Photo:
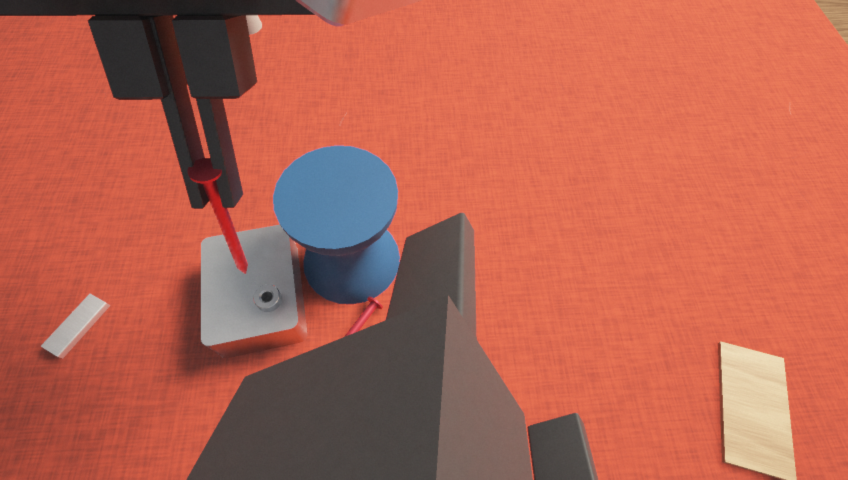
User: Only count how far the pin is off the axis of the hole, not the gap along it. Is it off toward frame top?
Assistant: No
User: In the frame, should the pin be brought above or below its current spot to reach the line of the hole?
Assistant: Above
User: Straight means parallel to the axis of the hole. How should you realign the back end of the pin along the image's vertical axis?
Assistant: Tilt it down
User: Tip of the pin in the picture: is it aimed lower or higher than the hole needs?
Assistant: lower
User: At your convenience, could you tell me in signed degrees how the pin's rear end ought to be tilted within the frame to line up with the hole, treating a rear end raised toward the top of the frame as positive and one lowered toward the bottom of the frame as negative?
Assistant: -6.3°
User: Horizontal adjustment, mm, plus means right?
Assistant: -1.0 mm
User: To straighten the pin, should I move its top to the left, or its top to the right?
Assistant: Top to the left
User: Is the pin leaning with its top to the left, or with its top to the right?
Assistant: Top to the right
